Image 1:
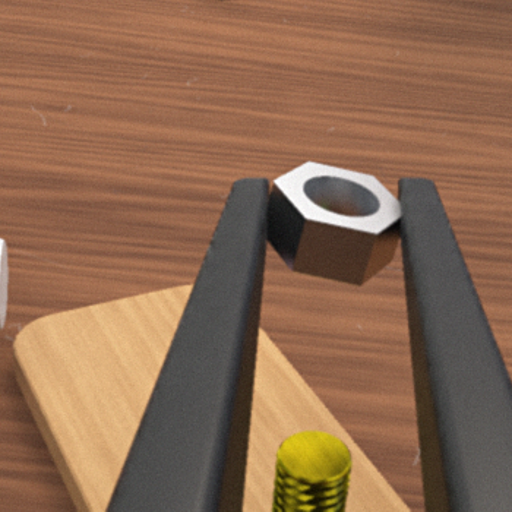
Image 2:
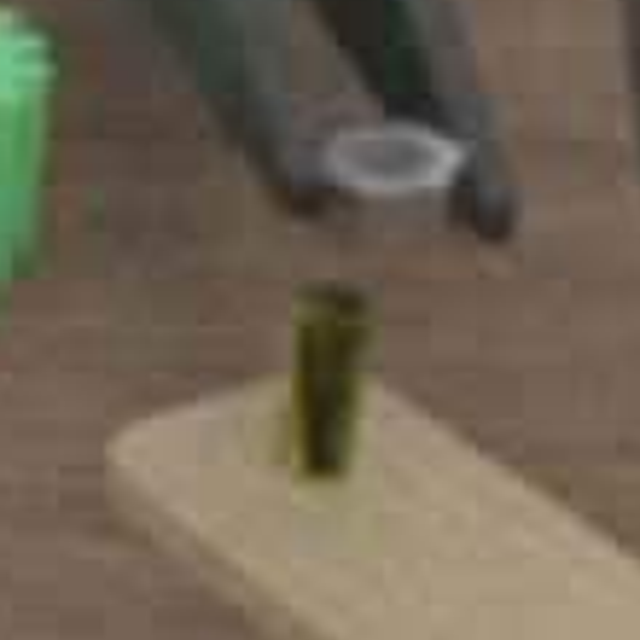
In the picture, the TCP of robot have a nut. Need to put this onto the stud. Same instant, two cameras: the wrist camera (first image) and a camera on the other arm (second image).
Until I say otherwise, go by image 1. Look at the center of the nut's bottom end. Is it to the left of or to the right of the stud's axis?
left

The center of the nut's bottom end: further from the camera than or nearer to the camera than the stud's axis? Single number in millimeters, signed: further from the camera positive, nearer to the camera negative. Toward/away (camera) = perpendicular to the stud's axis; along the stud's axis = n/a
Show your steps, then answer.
Image 1: lower end at (326, 249), stud at (314, 454)
Image 2: lower end at (390, 226), stud at (334, 302)
Let g be the gap along the axis, d the offset away from image 1's camera, and s the offset to the right in image 1
s ≈ -1.3 mm
In image 1 it looks 21.5 mm out along the axis: 0.75 g + 0.67 d = 21.5
In image 2 it looks 7.5 mm out along the axis: 0.89 g - 0.44 d - 0.09 s = 7.5
Solving: g = 15.6 mm, d = 14.7 mm
Final answer: 14.7

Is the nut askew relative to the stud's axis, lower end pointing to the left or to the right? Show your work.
Lower end at (326, 249)
10 mm back along its center line: (349, 169)
If it were straight, that would be at (335, 167)
The difference has a component of 14.0 px to the right
At about 9.5 px/mm, that's 14.0 / 9.5 = 1.5 mm
Its top leans asin(1.5 / 10) = 9° that way, so its lower end points to the left
Final answer: left

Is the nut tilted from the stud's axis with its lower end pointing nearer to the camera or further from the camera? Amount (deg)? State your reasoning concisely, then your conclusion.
If it were straight, the nut would be seen about 59° from end-on
It's seen about 60° from end-on
Its top leans 60 - 59 = 1° further from the camera, so its lower end points nearer to the camera
Final answer: nearer, 1°
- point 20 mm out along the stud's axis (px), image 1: (333, 291)
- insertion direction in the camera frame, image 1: [-0.10, 0.90, 0.43]
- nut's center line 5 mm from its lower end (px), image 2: (389, 176)
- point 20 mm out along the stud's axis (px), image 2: (359, 114)
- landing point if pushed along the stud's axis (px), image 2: (368, 380)
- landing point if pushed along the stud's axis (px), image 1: (313, 365)

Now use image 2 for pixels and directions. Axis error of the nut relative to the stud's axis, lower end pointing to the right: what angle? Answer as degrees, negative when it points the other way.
8
